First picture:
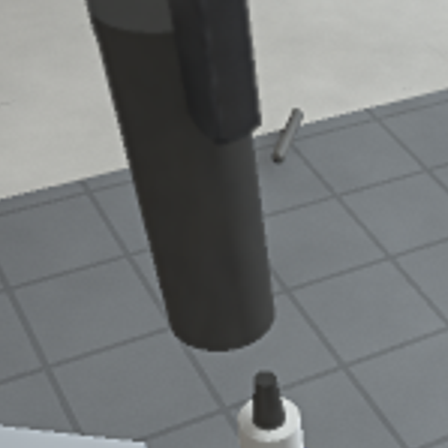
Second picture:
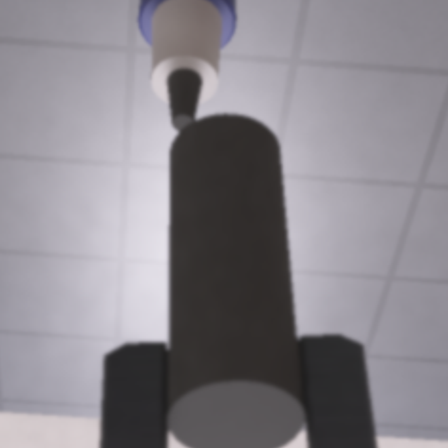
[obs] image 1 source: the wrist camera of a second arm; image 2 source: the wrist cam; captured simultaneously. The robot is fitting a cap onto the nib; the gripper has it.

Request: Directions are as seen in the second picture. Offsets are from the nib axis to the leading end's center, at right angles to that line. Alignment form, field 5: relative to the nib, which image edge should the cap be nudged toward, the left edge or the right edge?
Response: Left edge
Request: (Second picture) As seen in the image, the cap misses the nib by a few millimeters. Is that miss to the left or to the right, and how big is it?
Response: To the right, 6.0 mm
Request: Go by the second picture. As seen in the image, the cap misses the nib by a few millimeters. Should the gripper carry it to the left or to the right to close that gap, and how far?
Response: To the left, 6.0 mm
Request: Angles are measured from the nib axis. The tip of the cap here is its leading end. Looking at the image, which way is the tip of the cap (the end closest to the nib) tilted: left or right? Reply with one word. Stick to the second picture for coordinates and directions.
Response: left
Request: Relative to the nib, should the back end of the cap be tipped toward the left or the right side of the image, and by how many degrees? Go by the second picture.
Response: Toward the left side, 2 degrees
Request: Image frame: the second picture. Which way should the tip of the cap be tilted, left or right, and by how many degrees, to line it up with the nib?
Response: Right, 2 degrees
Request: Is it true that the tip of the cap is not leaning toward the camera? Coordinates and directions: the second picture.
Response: Yes
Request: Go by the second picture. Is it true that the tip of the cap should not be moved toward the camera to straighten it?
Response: No
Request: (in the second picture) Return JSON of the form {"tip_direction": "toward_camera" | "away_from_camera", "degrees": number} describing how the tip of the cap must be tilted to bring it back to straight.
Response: {"tip_direction": "toward_camera", "degrees": 2}
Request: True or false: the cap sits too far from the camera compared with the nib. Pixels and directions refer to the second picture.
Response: False
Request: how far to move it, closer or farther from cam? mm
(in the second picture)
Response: farther, 3.1 mm
